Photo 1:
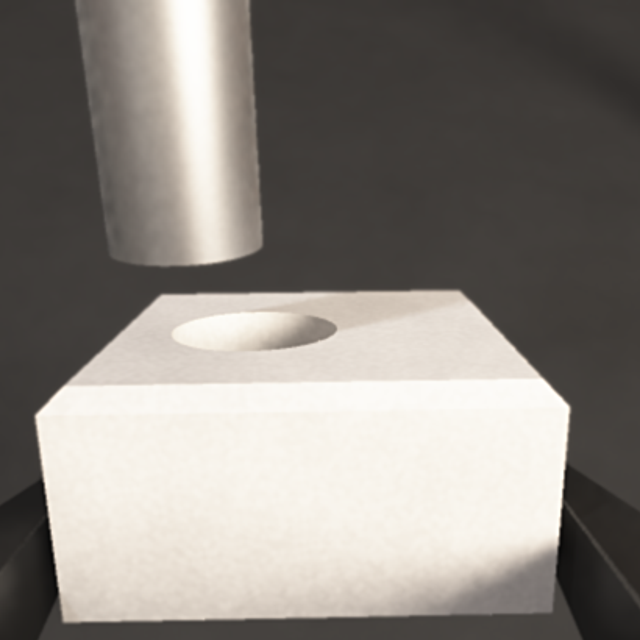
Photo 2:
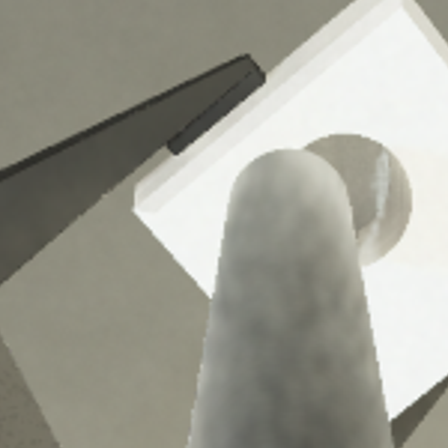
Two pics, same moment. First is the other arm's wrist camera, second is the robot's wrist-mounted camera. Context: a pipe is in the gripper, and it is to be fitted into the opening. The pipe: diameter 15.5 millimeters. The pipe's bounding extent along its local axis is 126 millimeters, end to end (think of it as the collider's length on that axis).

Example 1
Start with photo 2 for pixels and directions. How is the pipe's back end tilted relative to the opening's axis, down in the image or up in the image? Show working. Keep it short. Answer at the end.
Leading end at [288, 208]
50 mm back along its center line: [289, 330]
If it were straight, that would be at [331, 303]
The difference has a component of 26.2 px down in the image
At about 10.27 px/mm, that's 26.2 / 10.27 = 2.6 mm
Its back end leans asin(2.6 / 50) = 3° that way, so its leading end points up in the image
=> Down
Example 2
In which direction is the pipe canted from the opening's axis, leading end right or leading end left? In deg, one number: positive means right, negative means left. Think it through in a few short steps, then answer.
Leading end at [288, 208]
50 mm back along its center line: [289, 330]
If it were straight, that would be at [331, 303]
The difference has a component of 41.6 px left
At about 10.56 px/mm, that's 41.6 / 10.56 = 3.9 mm
Its back end leans asin(3.9 / 50) = 4° that way, so its leading end points right
=> 4
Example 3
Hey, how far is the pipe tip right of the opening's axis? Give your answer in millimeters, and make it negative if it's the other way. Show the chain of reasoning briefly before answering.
Leading end at [288, 208], opening at [343, 202]
Gap along the axis ≈ 10.2 mm
Pushed straight in, it lands at [282, 195]
Its miss has a component of 61.1 px left
Scale that way ≈ 7.44 px/mm
Offset = 61.1 / 7.44 = 8.2 mm
=> -8.2
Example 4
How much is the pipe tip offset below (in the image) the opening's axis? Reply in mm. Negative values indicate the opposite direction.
-1.2
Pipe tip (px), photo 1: [187, 247]
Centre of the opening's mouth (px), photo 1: [255, 329]
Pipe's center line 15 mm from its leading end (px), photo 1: [172, 91]
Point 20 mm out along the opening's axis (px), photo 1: [247, 146]
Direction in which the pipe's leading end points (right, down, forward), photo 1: [0.02, 0.93, 0.38]
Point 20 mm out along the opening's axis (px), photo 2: [363, 231]
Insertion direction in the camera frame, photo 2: [-0.13, -0.30, 0.95]
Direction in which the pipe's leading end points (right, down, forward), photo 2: [-0.05, -0.35, 0.94]
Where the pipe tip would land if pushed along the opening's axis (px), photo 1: [193, 343]
